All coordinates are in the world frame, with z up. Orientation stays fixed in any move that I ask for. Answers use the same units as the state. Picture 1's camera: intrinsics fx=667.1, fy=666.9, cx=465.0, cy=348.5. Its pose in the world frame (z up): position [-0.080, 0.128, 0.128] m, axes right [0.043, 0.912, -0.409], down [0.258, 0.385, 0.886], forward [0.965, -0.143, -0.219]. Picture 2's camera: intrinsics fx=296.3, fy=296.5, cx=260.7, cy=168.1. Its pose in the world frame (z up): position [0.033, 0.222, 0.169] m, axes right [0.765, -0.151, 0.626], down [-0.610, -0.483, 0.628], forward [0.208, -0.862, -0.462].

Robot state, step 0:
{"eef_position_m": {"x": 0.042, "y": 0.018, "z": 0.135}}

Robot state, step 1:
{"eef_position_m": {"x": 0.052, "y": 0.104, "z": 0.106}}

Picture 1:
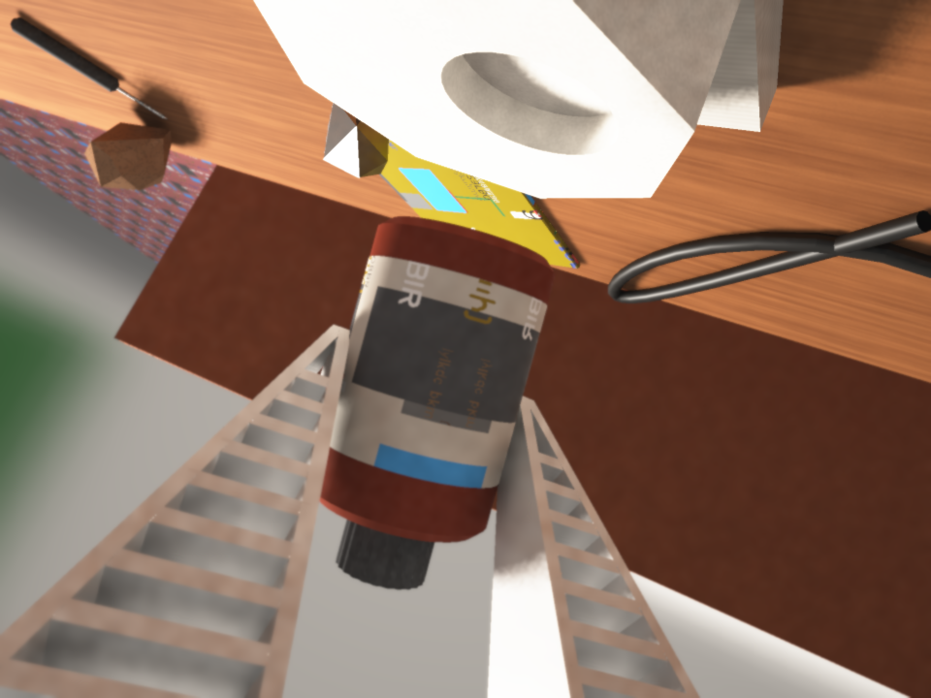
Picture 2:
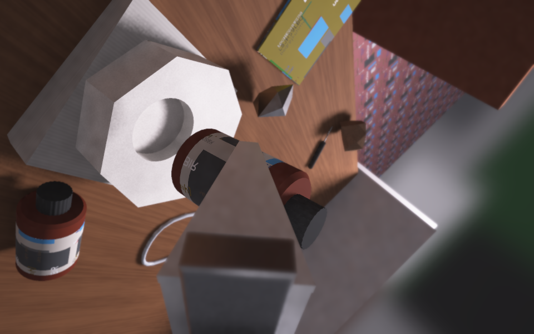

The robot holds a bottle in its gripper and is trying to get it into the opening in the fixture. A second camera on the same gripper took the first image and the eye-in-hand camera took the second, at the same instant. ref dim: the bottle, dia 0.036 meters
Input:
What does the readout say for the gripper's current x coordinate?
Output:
0.052 m

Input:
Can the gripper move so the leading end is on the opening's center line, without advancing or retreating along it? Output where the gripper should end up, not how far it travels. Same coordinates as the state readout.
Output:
{"x": 0.054, "y": 0.105, "z": 0.106}

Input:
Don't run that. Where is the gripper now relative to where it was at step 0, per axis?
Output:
{"x": 0.010, "y": 0.086, "z": -0.029}
